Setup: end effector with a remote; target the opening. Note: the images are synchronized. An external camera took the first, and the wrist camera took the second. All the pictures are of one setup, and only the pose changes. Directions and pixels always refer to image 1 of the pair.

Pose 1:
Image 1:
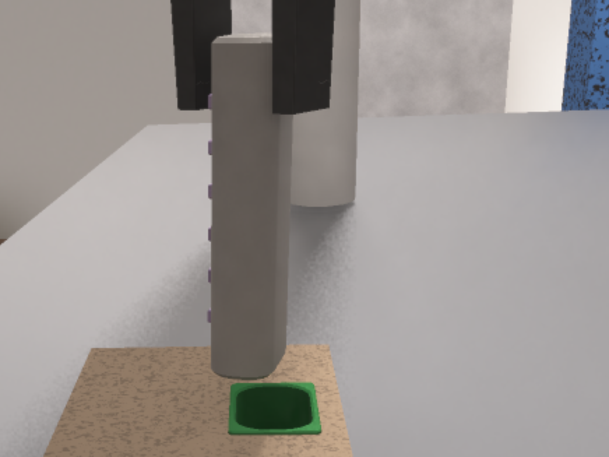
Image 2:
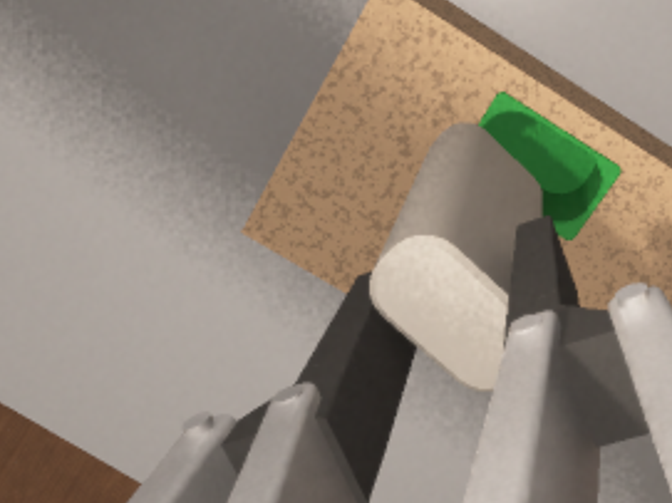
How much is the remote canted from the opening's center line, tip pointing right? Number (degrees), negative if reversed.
-1.5
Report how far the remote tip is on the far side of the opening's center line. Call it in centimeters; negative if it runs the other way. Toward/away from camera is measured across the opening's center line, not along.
1.15
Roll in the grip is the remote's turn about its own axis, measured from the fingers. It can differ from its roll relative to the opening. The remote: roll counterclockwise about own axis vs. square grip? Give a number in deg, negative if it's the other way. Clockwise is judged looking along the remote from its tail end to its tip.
26.1
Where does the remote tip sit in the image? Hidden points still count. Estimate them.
[249, 363]
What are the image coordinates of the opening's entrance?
[273, 405]
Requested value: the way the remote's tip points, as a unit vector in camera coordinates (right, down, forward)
[0.02, 0.93, 0.37]
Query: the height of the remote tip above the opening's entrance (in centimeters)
0.94 cm

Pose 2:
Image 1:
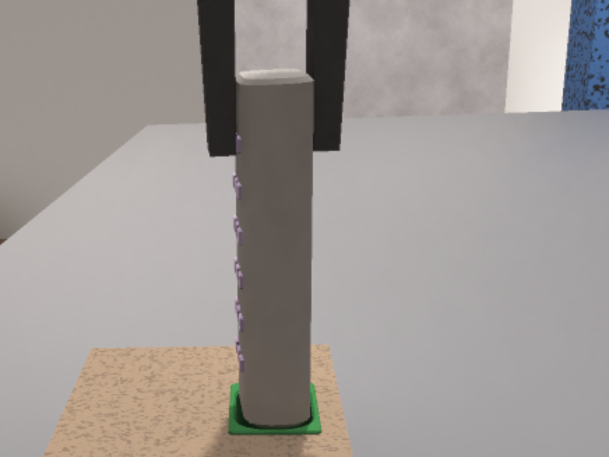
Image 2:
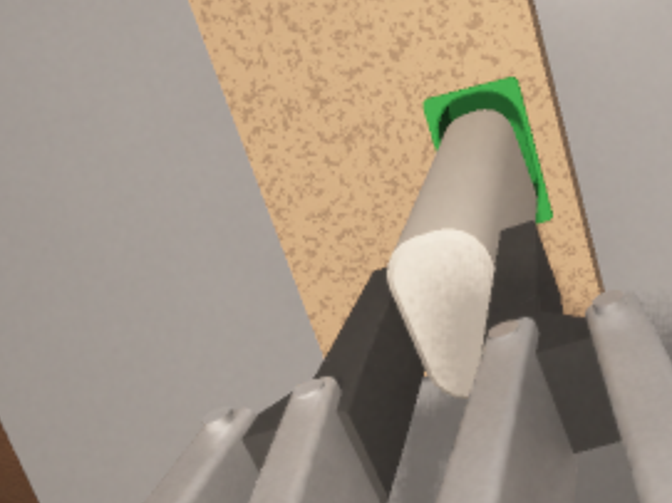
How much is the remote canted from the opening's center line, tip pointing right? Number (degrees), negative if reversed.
0.0
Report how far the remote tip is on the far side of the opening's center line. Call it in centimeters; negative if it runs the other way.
-0.24
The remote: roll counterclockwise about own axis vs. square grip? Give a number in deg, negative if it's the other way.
0.0
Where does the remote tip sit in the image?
[273, 407]
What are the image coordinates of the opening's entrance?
[273, 405]
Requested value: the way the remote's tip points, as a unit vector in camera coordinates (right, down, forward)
[0.05, 0.93, 0.37]
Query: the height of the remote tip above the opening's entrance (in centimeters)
0.02 cm

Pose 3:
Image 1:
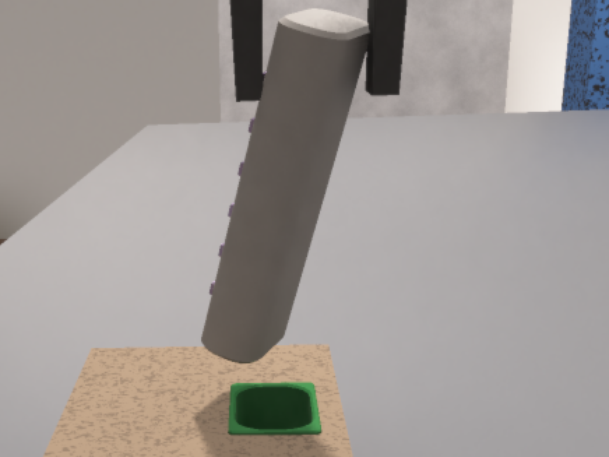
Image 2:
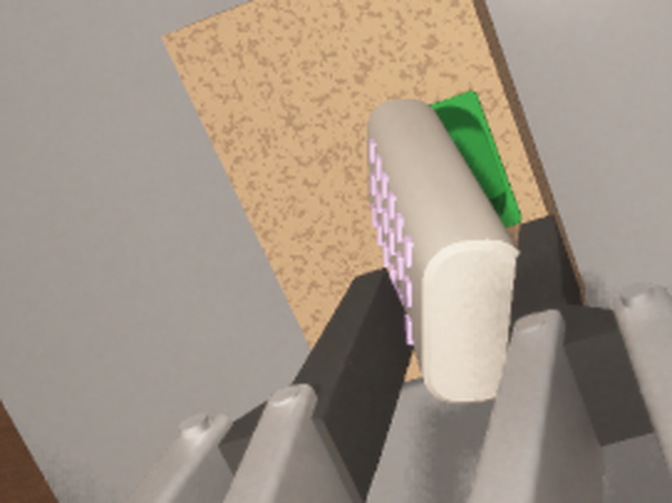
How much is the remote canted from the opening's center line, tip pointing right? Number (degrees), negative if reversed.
-14.2
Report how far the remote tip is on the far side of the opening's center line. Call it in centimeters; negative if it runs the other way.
1.18
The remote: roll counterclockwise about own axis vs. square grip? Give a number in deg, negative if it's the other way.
-22.5
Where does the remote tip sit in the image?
[242, 340]
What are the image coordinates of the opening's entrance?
[273, 405]
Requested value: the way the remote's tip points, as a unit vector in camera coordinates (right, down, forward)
[-0.18, 0.84, 0.52]
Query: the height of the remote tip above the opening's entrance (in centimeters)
1.65 cm

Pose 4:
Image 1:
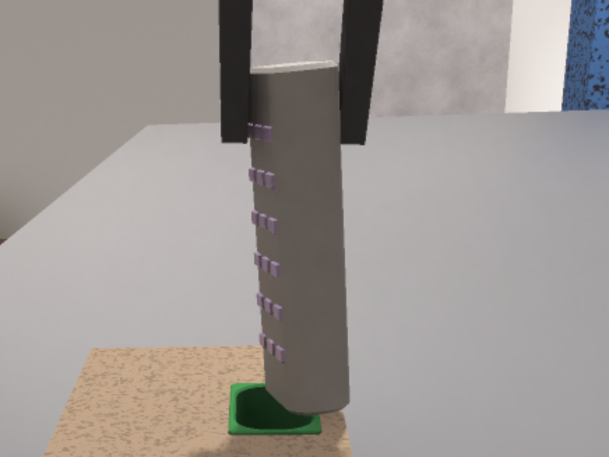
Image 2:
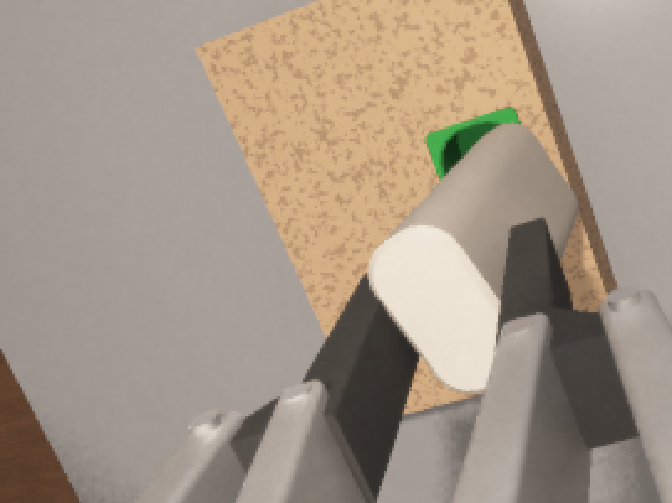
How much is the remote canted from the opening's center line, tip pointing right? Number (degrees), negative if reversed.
3.1
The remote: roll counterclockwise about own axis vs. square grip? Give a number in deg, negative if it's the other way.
15.8
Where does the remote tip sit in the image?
[306, 398]
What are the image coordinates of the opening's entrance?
[273, 405]
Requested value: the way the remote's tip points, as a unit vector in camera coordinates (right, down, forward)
[0.10, 0.94, 0.32]
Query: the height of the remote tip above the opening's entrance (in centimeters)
0.21 cm
